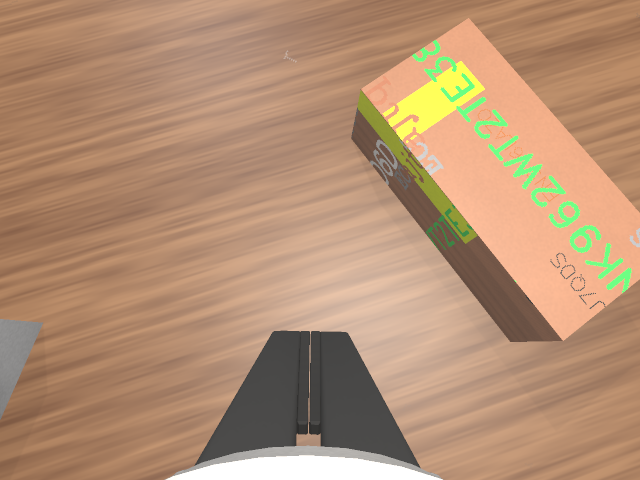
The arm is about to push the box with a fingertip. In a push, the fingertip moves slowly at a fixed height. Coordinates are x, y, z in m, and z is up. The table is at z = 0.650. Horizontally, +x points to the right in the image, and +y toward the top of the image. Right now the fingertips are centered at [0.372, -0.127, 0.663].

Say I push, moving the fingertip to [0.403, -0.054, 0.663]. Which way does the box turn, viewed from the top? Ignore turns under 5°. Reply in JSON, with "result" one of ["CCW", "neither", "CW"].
{"result": "CW"}

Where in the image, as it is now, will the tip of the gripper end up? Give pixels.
[421, 73]

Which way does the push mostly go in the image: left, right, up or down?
up

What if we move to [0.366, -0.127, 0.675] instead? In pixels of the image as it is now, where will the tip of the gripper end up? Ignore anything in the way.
[286, 334]
